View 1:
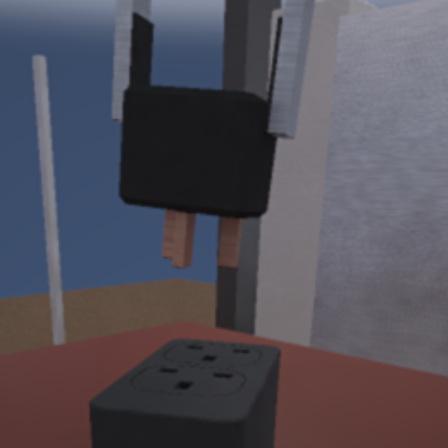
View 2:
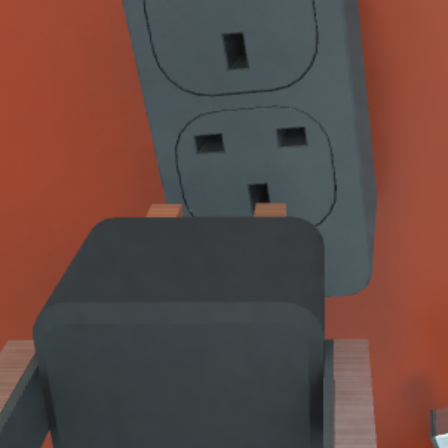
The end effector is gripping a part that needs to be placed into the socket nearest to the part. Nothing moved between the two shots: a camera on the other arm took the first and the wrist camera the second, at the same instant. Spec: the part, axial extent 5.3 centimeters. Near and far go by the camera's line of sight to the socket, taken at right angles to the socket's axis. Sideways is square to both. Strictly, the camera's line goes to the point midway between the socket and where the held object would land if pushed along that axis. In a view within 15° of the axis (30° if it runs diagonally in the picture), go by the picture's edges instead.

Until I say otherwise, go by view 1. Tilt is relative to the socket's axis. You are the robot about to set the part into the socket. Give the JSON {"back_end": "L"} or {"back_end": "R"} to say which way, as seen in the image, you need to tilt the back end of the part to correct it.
{"back_end": "L"}
